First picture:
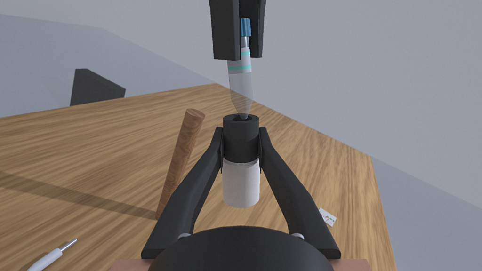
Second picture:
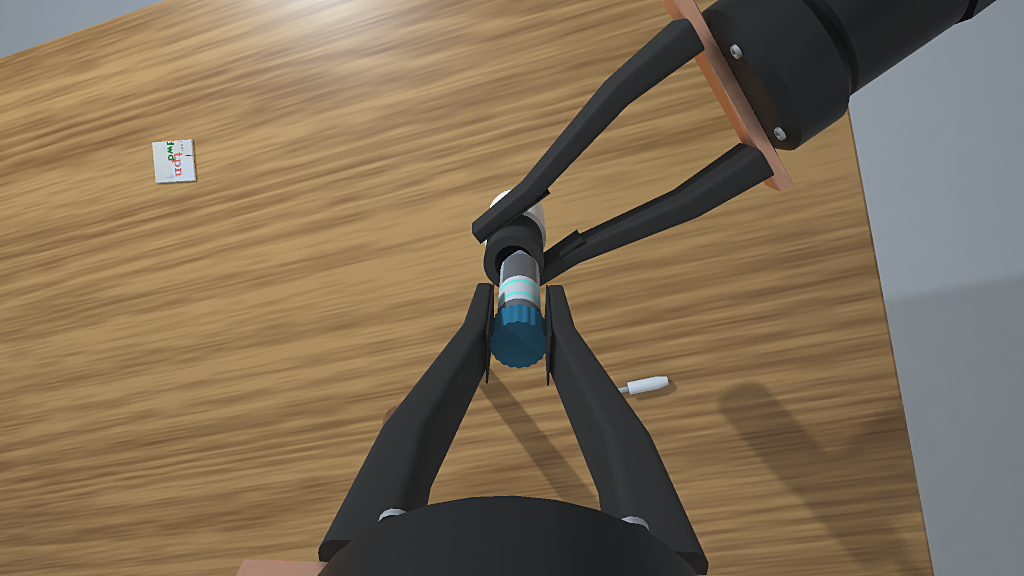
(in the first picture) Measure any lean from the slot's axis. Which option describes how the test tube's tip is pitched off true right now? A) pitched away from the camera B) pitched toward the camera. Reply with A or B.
B
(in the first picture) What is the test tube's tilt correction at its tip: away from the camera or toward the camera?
The tip needs 3.6° away from the camera.
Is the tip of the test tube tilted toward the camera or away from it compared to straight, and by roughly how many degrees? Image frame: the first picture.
Toward the camera, 3.6°
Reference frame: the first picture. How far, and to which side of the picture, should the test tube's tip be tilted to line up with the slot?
5.5° to the left
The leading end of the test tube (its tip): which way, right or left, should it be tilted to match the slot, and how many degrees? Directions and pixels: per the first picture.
Left, 5.5°
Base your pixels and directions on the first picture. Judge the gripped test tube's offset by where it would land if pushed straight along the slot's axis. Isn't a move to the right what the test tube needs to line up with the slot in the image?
No
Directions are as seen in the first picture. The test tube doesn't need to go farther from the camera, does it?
Yes, it does.
